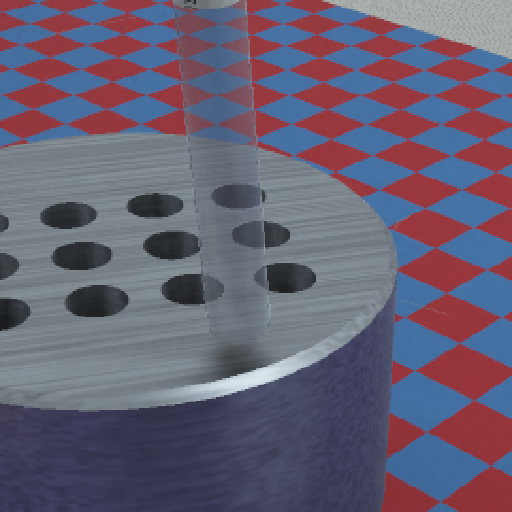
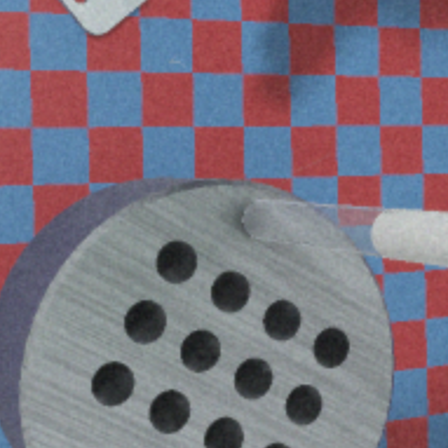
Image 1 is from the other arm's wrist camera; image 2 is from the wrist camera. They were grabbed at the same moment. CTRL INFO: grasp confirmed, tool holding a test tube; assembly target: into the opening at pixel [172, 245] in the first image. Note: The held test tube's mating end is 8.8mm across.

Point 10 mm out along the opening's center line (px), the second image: (217, 359)
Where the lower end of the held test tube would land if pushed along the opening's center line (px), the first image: (239, 344)
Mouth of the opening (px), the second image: (200, 351)

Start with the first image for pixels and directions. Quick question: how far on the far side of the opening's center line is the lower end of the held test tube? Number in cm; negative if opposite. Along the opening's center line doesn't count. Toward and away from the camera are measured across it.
-3.0

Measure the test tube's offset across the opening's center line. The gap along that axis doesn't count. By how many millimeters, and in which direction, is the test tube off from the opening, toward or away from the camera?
30 mm toward the camera
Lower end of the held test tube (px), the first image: (239, 327)
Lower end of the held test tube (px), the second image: (258, 219)
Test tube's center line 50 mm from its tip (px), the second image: (397, 234)

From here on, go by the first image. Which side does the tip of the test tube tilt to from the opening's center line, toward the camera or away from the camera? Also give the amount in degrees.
Away, 3°

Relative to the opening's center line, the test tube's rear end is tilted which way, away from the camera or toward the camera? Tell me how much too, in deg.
Toward, 3°
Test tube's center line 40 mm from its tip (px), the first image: (214, 61)
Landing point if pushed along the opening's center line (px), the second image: (254, 218)

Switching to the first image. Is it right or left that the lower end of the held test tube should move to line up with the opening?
Left

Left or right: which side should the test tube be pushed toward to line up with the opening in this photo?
left

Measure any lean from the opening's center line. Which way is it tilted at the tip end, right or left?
right

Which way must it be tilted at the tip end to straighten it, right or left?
left
